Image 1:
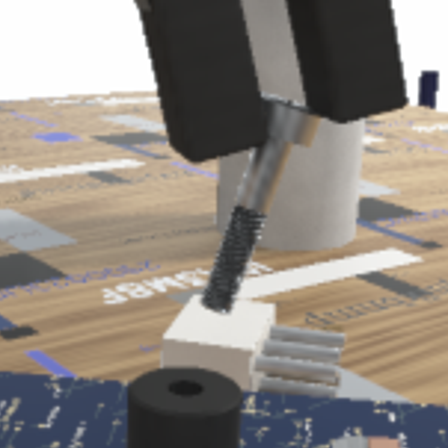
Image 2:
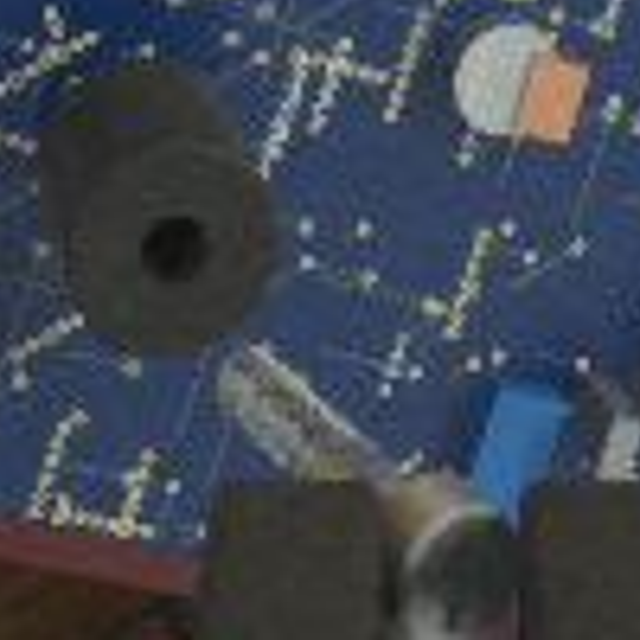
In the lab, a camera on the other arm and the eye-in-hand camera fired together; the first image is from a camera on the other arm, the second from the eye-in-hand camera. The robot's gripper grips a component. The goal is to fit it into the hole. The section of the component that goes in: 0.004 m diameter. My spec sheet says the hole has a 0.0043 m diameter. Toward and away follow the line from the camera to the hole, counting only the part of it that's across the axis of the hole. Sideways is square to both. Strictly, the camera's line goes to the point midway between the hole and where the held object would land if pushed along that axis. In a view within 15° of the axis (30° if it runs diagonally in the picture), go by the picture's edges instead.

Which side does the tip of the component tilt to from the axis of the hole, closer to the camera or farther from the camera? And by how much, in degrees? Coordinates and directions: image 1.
4° closer
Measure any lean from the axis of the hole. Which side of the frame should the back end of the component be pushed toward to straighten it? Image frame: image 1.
Left
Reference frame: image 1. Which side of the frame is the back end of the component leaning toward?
Right
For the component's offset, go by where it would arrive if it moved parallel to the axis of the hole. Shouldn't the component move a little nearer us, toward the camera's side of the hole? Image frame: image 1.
No
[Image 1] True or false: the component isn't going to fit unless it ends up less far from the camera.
False
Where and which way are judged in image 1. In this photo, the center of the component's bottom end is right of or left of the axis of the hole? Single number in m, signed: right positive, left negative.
+0.0029
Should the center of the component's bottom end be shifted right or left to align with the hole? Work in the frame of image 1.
left
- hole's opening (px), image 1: (185,388)
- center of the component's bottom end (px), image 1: (215,307)
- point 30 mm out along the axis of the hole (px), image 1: (197,136)
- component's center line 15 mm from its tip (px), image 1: (260,181)
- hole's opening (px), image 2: (174,250)
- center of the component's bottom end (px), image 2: (244,378)
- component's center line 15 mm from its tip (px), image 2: (373,498)
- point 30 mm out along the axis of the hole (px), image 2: (274,497)
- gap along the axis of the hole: 0.0112 m
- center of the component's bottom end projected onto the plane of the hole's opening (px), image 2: (209,294)
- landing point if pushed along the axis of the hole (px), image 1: (210,397)
